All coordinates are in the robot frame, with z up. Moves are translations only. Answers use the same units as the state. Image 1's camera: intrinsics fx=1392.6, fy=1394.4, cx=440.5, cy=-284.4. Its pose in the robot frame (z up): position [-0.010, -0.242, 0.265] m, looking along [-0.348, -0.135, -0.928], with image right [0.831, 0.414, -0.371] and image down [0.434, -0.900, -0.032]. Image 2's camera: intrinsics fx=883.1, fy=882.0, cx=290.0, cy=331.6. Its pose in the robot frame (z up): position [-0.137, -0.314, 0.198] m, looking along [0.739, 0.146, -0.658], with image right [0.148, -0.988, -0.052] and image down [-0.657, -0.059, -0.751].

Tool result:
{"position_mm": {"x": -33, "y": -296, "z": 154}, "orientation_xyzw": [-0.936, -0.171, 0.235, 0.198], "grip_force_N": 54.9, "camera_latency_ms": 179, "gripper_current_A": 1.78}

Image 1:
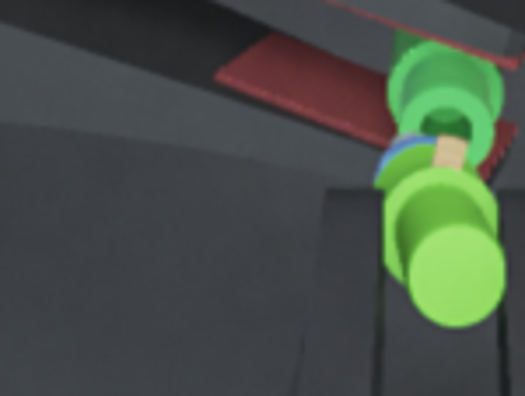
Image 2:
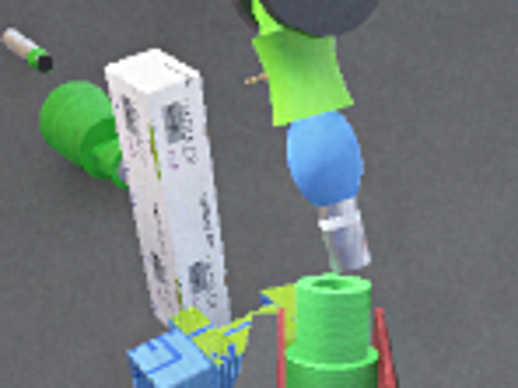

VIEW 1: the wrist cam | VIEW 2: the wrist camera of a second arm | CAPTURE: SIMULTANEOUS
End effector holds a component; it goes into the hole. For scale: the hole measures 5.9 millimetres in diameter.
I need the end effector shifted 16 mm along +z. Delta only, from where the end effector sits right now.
{"x": 0, "y": 0, "z": 16}
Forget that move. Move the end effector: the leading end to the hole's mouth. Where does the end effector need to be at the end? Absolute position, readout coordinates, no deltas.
{"x": -32, "y": -293, "z": 150}
